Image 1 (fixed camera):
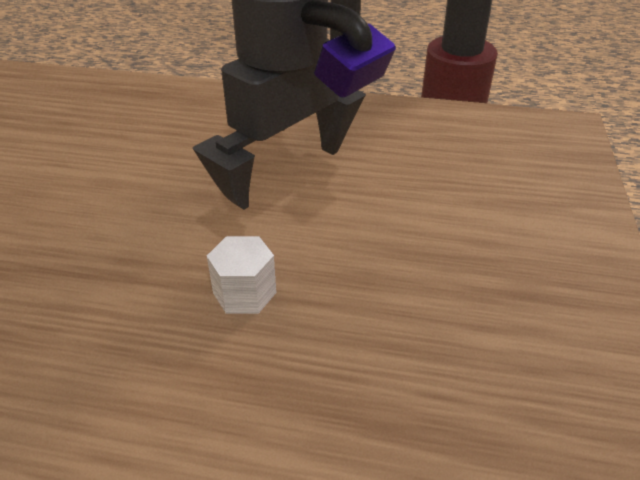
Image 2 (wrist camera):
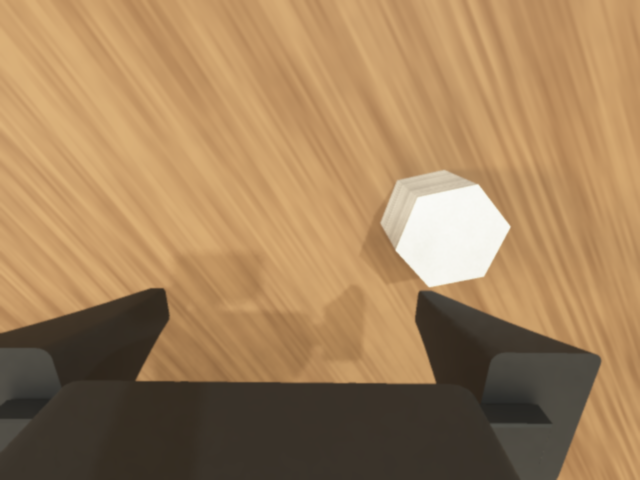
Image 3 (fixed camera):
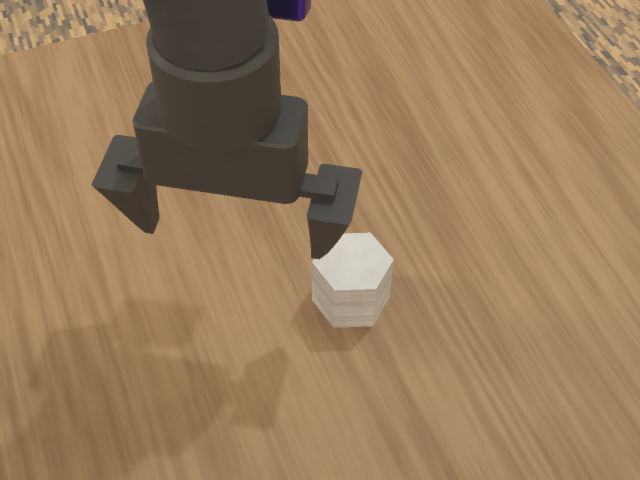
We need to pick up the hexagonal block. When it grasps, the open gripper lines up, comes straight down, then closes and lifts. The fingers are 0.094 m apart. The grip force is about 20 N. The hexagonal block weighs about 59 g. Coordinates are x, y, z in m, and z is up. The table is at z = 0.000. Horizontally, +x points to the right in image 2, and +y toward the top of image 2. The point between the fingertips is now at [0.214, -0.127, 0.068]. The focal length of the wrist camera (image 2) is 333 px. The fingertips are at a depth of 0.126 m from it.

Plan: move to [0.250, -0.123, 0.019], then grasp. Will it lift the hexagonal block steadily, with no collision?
No.

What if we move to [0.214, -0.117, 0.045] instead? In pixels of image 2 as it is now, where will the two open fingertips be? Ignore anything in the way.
[186, 254] and [404, 256]
